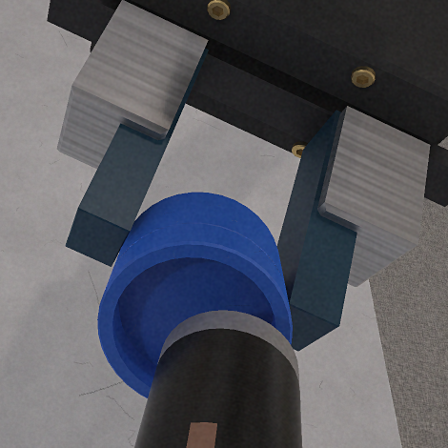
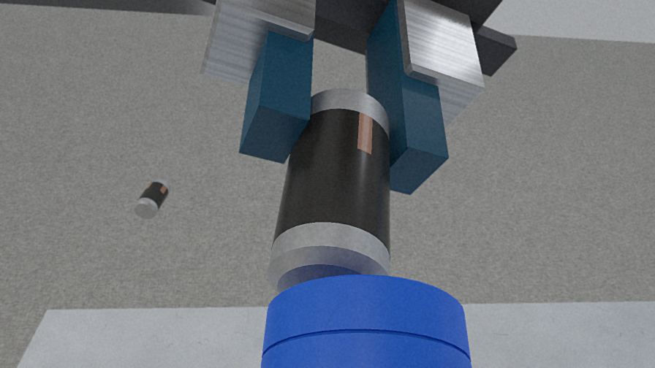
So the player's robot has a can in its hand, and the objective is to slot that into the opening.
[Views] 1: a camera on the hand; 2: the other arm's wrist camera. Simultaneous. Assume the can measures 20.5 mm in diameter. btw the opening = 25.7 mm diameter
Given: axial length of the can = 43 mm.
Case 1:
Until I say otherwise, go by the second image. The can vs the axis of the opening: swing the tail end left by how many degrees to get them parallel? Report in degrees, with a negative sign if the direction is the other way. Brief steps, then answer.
Leading end at (327, 292)
30 mm back along its center line: (339, 162)
If it were straight, that would be at (332, 152)
The difference has a component of 6.3 px right
At about 4.92 px/mm, that's 6.3 / 4.92 = 1.3 mm
Its tail end leans asin(1.3 / 30) = 2° that way, so its leading end points left
Answer: +2
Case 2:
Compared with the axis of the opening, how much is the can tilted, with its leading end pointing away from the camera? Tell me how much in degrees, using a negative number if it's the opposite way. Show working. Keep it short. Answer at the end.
Leading end at (327, 292)
30 mm back along its center line: (339, 162)
If it were straight, that would be at (332, 152)
The difference has a component of 9.7 px away from the camera
At about 3.14 px/mm, that's 9.7 / 3.14 = 3.1 mm
Its tail end leans asin(3.1 / 30) = 6° that way, so its leading end points towards the camera
Answer: -6
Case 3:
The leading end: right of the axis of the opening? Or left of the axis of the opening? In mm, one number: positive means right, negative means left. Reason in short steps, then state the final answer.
Leading end at (327, 292), opening at (364, 316)
Gap along the axis ≈ 3.9 mm
Pushed straight in, it lands at (326, 314)
Its miss has a component of 38.2 px left
Scale that way ≈ 6.3 px/mm
Offset = 38.2 / 6.3 = 6.1 mm
Answer: -6.1
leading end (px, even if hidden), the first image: (229, 360)
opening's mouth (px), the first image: (193, 332)
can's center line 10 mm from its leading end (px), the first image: (223, 405)
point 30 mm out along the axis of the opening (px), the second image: (363, 167)
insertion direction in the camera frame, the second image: [-0.04, 0.80, -0.59]
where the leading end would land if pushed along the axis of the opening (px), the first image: (228, 346)
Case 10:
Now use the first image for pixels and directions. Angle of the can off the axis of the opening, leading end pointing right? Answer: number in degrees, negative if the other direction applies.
+4
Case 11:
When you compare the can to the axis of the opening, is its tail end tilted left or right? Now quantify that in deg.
4 degrees left
